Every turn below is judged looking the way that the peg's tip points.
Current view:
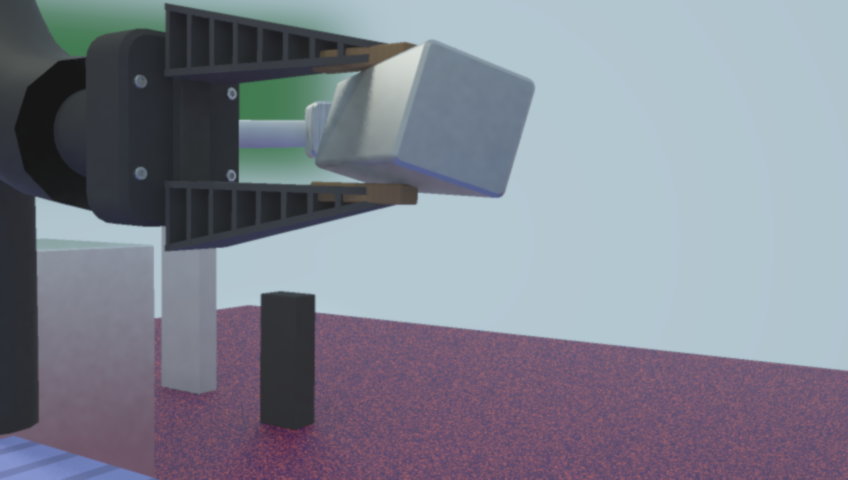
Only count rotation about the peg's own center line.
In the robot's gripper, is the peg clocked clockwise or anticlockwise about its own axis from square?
Anticlockwise
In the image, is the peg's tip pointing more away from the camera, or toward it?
Toward
